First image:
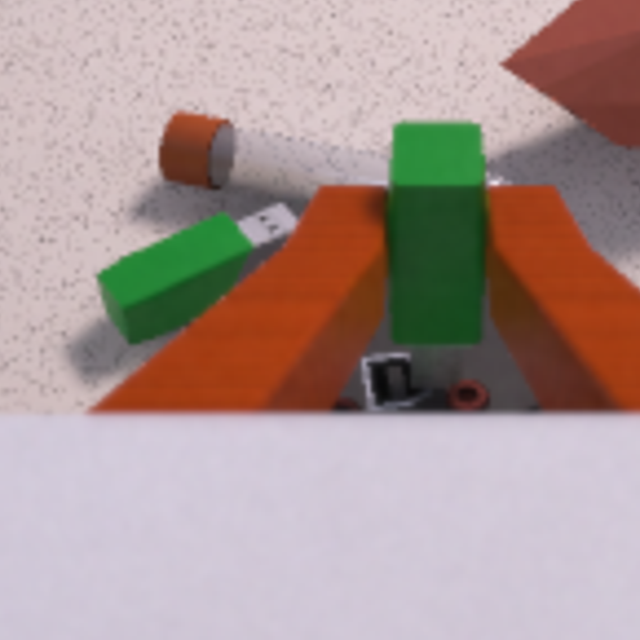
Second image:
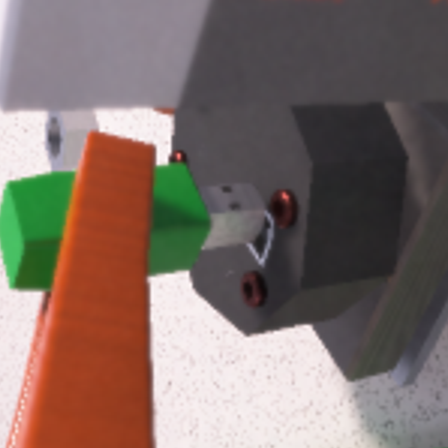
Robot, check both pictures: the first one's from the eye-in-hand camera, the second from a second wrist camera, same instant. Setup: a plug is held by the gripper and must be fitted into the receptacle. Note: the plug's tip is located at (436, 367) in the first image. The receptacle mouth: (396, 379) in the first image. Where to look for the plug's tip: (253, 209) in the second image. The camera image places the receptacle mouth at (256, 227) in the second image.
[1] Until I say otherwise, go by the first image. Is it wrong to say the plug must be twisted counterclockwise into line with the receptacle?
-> No
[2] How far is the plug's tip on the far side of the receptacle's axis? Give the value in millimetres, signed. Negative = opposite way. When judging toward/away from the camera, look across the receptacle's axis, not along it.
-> -0.5
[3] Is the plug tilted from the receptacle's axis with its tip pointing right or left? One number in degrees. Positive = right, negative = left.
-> 0
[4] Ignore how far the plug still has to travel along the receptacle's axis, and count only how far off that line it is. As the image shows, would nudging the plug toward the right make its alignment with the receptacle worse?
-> Yes
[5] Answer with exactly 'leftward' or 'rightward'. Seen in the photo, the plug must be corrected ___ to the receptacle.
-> leftward
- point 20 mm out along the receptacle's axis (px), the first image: (394, 283)
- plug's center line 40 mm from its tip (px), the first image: (437, 152)
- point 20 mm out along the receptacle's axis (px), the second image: (150, 240)
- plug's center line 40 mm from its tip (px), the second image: (9, 235)
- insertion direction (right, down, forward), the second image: [0.84, -0.02, 0.54]
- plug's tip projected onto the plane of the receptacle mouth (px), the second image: (269, 207)
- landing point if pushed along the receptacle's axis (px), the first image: (435, 381)
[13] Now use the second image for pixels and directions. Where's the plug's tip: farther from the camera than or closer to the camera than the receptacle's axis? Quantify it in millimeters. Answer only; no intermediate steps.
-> closer, 4.8 mm
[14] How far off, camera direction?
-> 4.8 mm too close to the camera.
